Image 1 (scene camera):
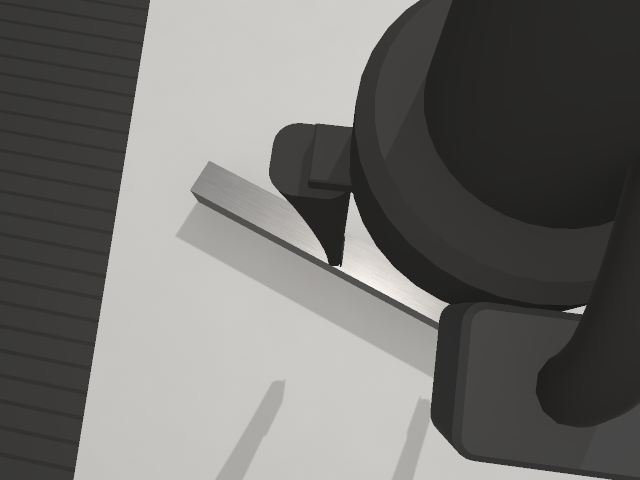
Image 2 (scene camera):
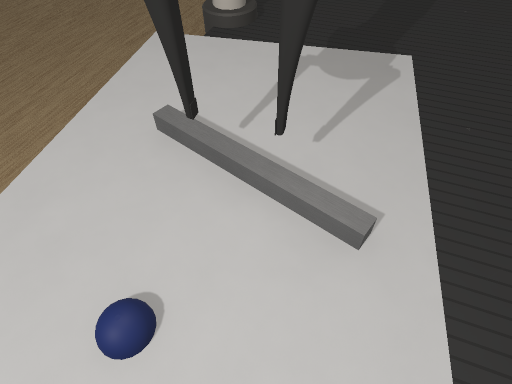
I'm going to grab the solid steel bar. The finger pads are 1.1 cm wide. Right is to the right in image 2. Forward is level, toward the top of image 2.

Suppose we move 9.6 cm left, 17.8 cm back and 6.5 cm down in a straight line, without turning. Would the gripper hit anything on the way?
Yes.
